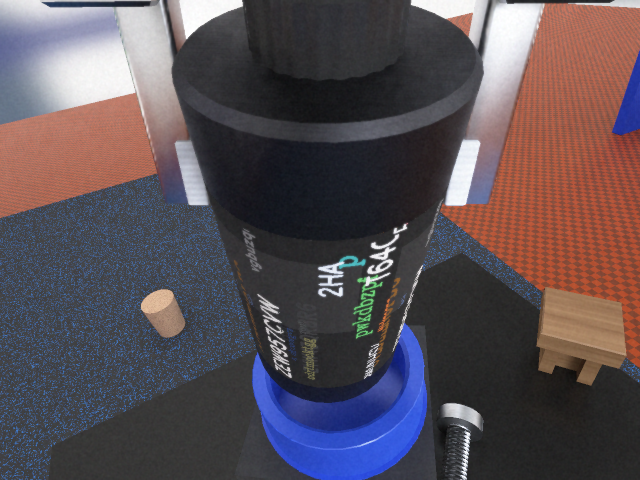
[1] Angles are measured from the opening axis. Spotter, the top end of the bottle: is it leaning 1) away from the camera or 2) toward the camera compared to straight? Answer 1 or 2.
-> 2
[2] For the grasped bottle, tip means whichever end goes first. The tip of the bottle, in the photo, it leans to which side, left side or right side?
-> left
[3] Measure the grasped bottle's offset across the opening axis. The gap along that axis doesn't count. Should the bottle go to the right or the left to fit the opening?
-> It should go to the right.
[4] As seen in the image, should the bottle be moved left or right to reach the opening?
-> Right
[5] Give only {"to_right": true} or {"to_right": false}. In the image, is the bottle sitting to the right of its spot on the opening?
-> {"to_right": false}
